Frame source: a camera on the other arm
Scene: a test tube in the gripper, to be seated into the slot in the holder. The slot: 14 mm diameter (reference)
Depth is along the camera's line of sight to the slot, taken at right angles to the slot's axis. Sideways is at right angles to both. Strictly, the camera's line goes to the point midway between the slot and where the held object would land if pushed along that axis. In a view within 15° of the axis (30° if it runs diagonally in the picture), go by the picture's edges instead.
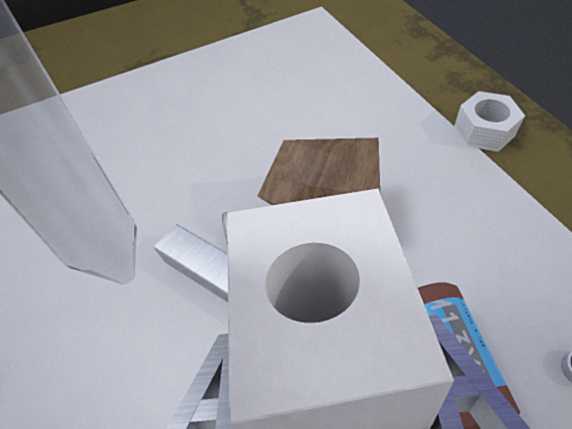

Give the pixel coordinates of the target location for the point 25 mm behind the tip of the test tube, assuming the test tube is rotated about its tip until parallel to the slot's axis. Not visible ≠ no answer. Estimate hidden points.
[30, 145]
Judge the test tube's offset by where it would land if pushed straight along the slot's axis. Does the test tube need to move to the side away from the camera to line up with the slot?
No
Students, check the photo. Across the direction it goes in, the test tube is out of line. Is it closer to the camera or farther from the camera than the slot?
Farther
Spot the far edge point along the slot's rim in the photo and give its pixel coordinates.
[291, 247]
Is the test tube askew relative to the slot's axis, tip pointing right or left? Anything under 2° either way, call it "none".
none
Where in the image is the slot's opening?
[312, 279]
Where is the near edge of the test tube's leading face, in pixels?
[127, 283]
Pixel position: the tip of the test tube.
[126, 277]
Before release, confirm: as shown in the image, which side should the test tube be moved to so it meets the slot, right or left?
Right
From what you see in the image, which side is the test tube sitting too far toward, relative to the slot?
The left
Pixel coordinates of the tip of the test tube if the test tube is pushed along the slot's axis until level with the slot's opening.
[126, 277]
